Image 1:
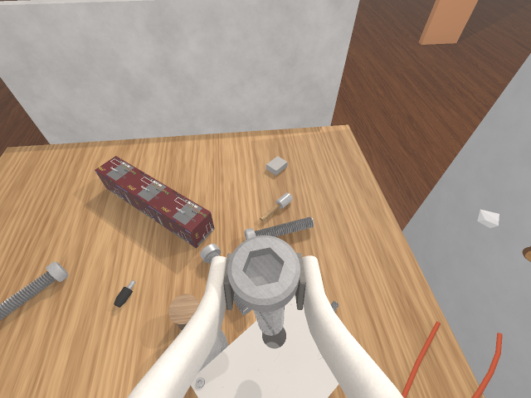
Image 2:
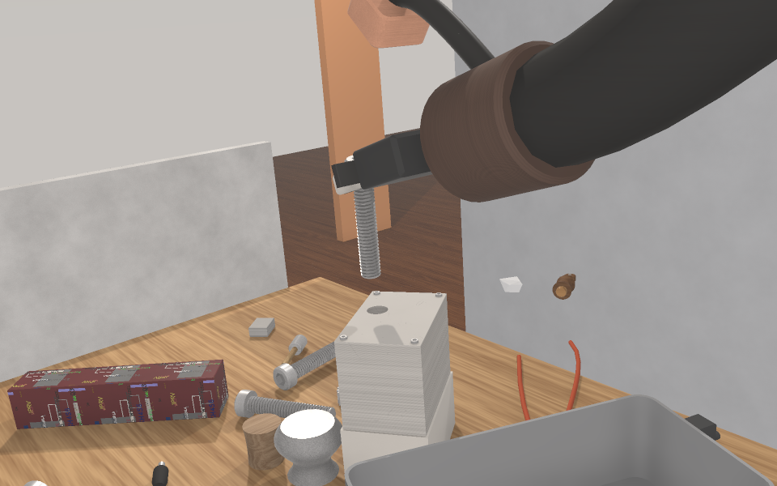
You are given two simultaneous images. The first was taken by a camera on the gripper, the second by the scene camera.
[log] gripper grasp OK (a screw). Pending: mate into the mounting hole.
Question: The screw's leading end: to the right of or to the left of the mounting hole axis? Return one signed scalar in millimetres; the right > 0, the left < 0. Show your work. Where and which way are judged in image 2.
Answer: Tip at (371, 274), mounting hole at (377, 309)
Gap along the axis ≈ 30.5 mm
Pushed straight in, it lands at (373, 310)
Its miss has a component of 3.5 px to the left
Scale that way ≈ 1.26 px/mm
Offset = 3.5 / 1.26 = 2.8 mm
Answer: -2.8

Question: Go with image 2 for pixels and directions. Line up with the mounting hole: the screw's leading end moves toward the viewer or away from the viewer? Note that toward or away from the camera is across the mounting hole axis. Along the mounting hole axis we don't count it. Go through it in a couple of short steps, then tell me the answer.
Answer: Image 2: tip at (371, 274), mounting hole at (377, 309)
Image 1: tip at (270, 322), mounting hole at (274, 335)
Let g be the gap along the axis, d the offset away from image 2's camera, and s the offset to the right in image 2
s ≈ -2.8 mm
In image 2 it looks 27.6 mm out along the axis: 0.92 g + 0.38 d = 27.6
In image 1 it looks 6.8 mm out along the axis: 0.24 g + 0.91 d - 0.34 s = 6.8
Solving: g = 30.7 mm, d = -1.7 mm
Answer: Away

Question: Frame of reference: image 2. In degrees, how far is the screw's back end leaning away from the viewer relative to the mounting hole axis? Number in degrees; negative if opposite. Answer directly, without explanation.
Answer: -6
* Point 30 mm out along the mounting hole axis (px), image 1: (276, 322)
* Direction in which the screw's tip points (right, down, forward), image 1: [0.06, 0.55, 0.83]
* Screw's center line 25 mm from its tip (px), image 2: (368, 245)
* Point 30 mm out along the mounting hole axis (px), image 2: (374, 274)
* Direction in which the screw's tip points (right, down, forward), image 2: [0.07, 0.92, 0.39]
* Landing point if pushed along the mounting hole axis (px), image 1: (269, 334)

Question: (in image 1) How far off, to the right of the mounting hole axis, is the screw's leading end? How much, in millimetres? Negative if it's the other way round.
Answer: -3.2

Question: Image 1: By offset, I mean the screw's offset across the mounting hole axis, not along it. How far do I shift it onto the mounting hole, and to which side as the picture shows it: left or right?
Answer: 3.2 mm to the right
